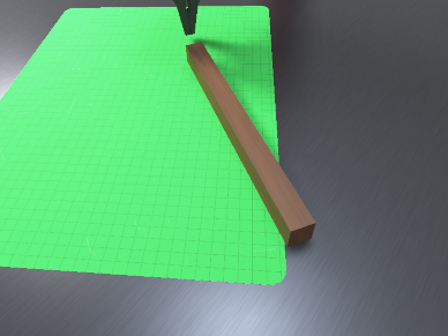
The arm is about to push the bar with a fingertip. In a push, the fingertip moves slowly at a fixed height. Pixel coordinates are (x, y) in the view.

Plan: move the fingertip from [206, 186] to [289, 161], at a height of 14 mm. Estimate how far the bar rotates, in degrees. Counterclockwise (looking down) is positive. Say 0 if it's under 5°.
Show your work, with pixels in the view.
In the view, it goes mostly right.
The center of mass is at [234, 120].
The push's line passes below the center of mass.
Pushing right, below the center of mass, turns it counterclockwise.
Answer: 16
